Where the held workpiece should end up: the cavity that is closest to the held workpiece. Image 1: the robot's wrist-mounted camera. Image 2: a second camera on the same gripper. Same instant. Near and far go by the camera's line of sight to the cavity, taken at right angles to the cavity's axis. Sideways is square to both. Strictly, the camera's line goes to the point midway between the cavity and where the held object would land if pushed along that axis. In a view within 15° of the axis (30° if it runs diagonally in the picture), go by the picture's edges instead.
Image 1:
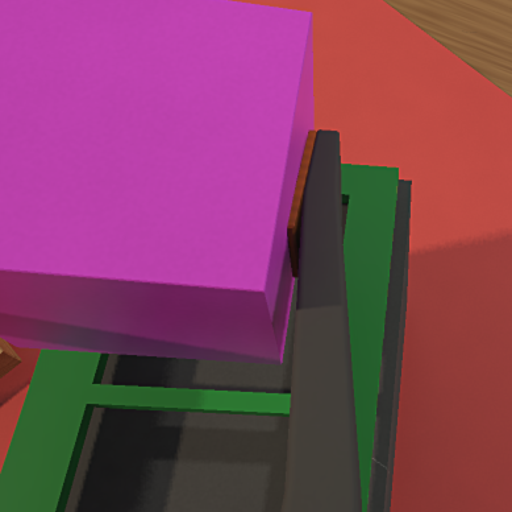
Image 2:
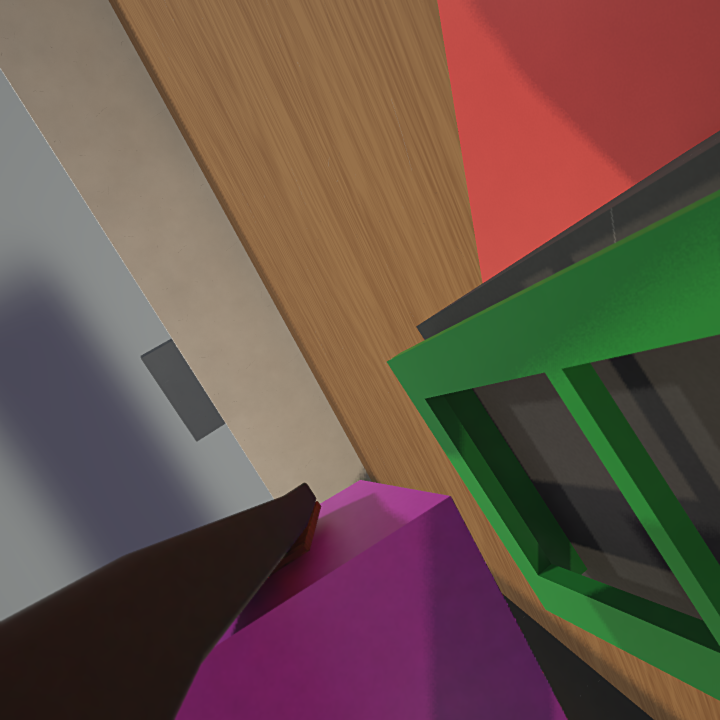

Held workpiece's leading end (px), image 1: (181, 238)
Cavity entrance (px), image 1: (231, 281)
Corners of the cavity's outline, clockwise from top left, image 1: (150, 180), (349, 194), (323, 395), (92, 383)
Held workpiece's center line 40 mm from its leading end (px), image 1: (135, 143)
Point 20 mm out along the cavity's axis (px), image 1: (211, 248)
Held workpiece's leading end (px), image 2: (457, 604)
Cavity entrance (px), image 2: (540, 497)
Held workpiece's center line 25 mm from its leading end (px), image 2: (332, 694)
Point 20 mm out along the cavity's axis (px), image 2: (459, 565)
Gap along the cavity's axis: 24 mm
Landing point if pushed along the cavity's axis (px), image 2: (555, 520)
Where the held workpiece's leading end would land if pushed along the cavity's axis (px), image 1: (208, 279)
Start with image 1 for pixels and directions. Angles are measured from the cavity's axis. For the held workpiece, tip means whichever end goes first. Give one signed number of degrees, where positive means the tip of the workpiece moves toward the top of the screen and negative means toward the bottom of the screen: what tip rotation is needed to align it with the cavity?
-2
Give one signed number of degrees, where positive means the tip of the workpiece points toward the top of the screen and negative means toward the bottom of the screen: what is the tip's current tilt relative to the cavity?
2
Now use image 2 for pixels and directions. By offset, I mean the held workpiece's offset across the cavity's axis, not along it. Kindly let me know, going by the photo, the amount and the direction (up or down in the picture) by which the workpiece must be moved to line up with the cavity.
Up, 5 mm
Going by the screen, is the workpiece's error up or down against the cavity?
The error is down on the screen.
